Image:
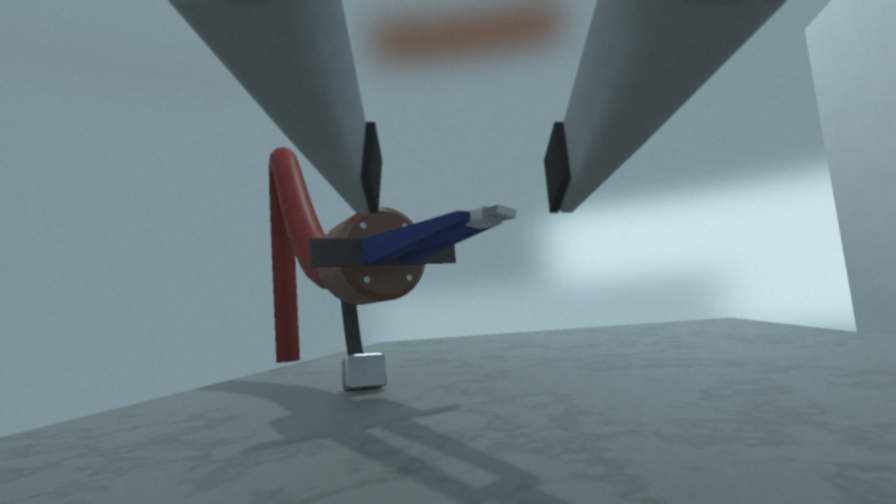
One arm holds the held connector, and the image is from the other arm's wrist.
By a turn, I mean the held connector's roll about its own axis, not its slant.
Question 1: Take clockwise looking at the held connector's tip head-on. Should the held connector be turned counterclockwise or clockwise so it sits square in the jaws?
counterclockwise

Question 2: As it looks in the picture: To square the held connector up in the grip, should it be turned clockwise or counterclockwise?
counterclockwise
